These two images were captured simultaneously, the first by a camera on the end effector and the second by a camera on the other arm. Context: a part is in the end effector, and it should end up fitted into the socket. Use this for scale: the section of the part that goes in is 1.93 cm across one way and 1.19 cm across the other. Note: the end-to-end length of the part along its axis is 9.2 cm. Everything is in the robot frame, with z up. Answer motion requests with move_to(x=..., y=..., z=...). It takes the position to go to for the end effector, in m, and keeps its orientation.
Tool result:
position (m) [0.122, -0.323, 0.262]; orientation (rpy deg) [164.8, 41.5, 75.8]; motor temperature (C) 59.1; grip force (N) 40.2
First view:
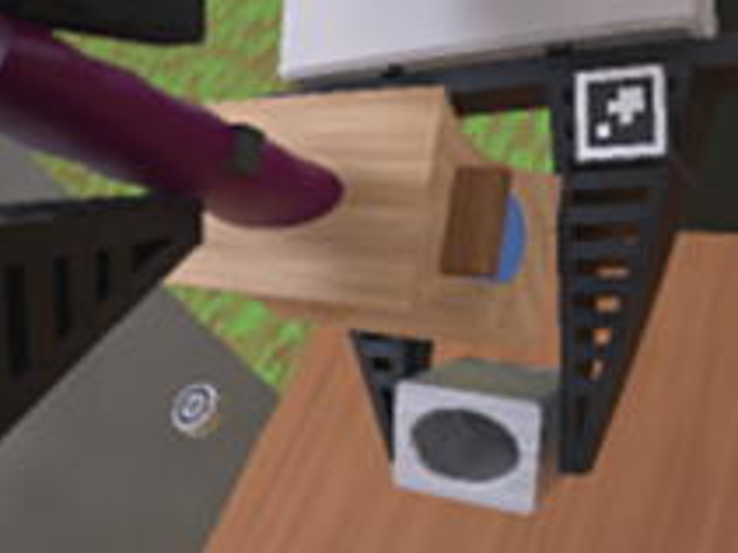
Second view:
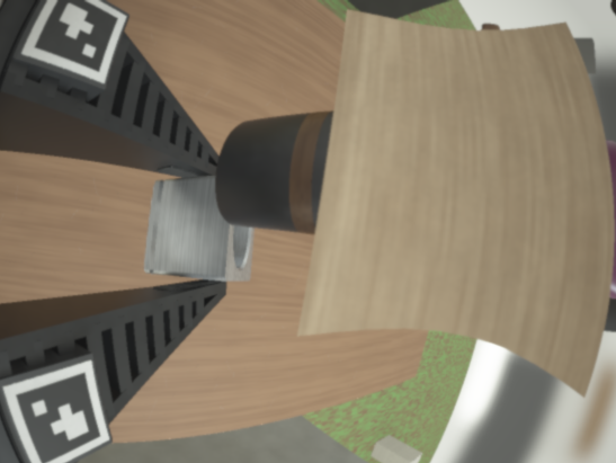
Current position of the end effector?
[0.122, -0.323, 0.262]
